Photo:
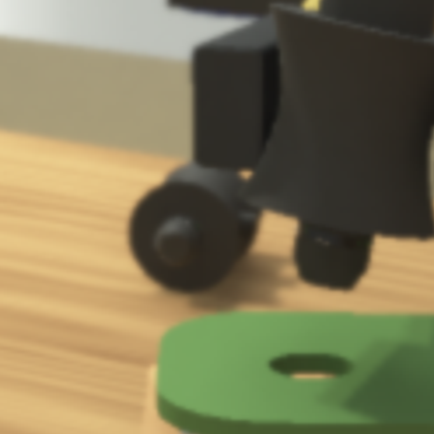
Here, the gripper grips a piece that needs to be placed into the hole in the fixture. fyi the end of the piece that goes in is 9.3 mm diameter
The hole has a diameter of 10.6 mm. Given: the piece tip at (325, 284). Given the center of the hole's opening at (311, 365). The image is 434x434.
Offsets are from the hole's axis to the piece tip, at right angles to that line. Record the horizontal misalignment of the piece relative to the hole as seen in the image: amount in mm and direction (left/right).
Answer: 1.5 mm right
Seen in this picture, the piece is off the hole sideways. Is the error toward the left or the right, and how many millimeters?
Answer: Toward the right, 1.5 mm
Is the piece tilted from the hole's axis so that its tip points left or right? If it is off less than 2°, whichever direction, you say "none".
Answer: Left
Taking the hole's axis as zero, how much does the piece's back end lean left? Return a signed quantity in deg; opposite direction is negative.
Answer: -9.6
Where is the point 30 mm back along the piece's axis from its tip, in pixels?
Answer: (374, 29)
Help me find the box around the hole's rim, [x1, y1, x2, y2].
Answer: [268, 352, 355, 378]
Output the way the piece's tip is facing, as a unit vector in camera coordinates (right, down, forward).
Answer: [-0.21, 0.94, 0.28]
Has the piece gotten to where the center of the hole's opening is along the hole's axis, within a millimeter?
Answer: No
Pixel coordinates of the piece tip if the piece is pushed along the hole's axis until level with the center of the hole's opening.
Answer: (324, 368)
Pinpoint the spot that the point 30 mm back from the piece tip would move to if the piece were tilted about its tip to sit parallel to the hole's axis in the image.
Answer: (330, 26)
